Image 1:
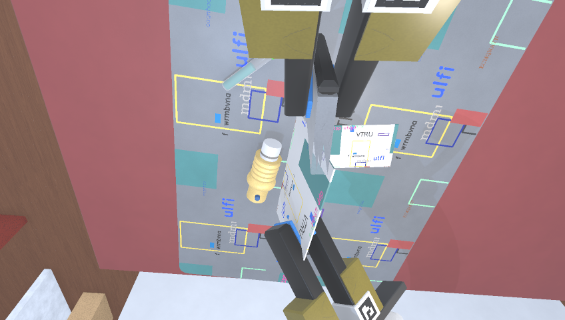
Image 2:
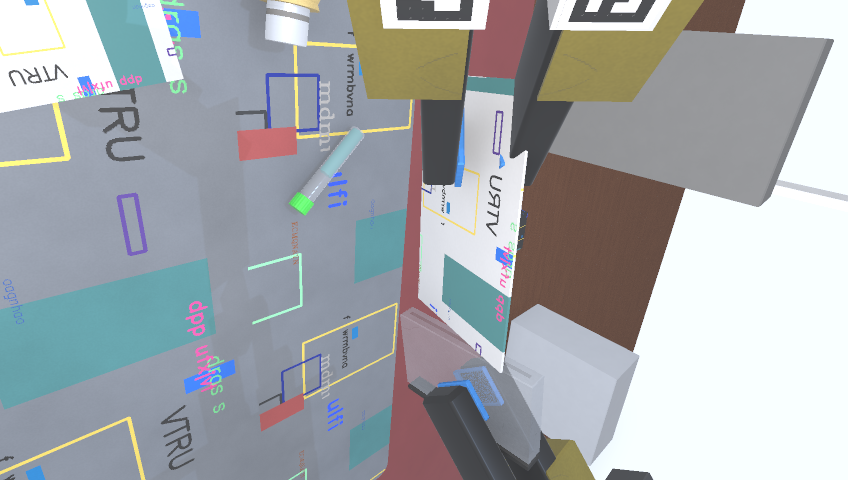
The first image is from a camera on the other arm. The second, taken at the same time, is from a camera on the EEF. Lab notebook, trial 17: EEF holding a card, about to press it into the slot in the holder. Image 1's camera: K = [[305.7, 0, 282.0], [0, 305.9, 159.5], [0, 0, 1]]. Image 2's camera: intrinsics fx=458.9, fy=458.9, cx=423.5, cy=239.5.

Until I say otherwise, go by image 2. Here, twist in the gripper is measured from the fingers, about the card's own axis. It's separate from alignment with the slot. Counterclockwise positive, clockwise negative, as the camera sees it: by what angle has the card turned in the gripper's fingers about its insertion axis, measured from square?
29.9°

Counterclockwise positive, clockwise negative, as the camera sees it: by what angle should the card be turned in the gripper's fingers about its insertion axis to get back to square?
-29.9°

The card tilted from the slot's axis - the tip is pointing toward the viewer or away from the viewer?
toward

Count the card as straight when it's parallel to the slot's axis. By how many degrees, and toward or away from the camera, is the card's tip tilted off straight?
6.0 degrees, toward the camera.

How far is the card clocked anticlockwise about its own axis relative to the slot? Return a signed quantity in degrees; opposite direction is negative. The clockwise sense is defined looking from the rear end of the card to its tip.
-16.6

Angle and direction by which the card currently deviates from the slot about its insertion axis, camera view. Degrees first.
16.6° clockwise

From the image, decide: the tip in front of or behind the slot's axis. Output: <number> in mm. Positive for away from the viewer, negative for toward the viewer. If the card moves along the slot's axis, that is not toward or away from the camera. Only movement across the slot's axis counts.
+2.8

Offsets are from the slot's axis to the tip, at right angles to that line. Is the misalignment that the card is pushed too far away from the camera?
Yes
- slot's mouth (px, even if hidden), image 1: (314, 135)
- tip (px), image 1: (314, 135)
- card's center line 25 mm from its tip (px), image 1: (304, 172)
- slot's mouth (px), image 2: (464, 341)
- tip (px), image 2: (454, 330)
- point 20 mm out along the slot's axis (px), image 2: (462, 294)
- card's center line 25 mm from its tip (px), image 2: (458, 267)
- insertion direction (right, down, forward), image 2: [0.07, 0.89, 0.45]
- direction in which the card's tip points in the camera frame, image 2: [-0.03, 0.93, 0.36]
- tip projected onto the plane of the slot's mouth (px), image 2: (455, 336)
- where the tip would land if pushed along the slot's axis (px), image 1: (314, 130)
